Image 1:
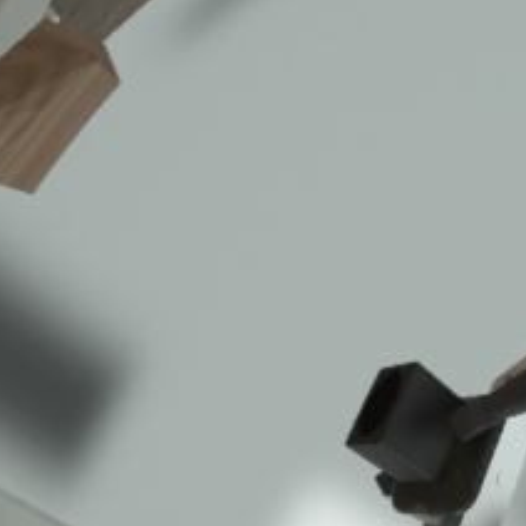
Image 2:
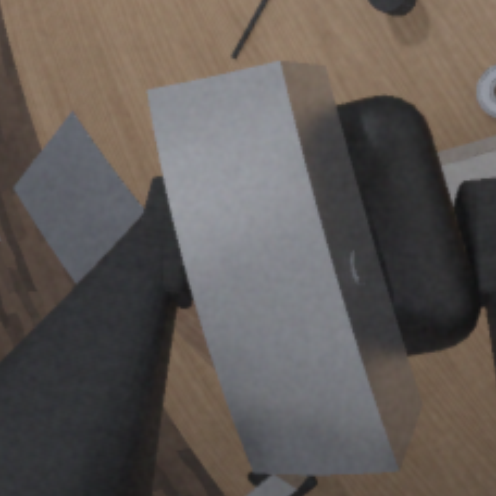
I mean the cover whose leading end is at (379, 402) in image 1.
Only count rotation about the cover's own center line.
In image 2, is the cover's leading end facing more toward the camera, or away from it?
away
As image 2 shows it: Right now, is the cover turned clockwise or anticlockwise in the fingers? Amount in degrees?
15° anticlockwise
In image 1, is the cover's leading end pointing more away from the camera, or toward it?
toward
